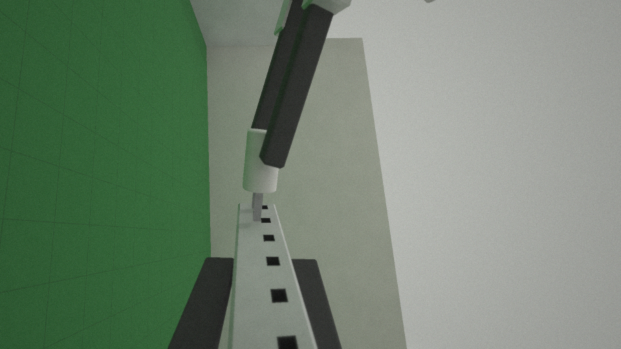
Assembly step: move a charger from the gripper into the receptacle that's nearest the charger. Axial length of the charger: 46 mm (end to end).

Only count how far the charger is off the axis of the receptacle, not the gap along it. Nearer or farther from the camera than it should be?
nearer

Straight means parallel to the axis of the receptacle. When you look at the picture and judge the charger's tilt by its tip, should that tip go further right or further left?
The tip should go further right.

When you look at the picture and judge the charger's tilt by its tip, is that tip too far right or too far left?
The tip is too far left.

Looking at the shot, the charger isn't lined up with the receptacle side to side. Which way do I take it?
Right

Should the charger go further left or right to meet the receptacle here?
right

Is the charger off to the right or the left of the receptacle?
It's off to the left.

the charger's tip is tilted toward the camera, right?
yes

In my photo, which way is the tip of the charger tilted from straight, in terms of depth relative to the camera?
Toward the camera
